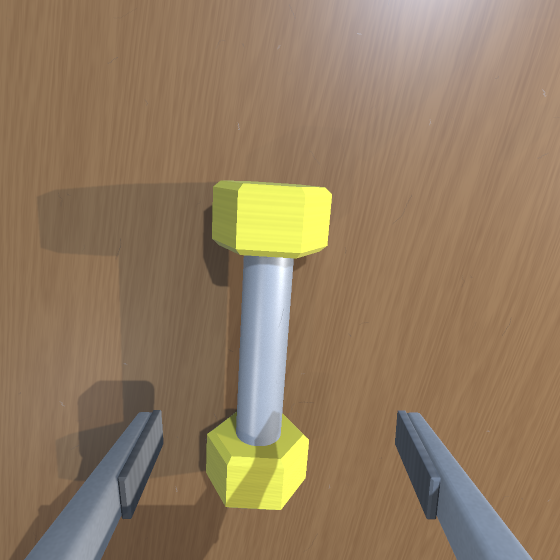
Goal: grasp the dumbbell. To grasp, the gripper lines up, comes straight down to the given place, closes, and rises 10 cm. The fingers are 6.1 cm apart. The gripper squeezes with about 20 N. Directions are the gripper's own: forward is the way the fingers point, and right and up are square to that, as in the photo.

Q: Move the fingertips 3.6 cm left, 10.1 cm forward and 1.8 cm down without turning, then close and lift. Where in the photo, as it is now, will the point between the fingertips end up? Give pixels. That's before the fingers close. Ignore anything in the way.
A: [208, 341]

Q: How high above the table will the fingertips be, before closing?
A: 2.4 cm

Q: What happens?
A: A finger hits the dumbbell on the way in.
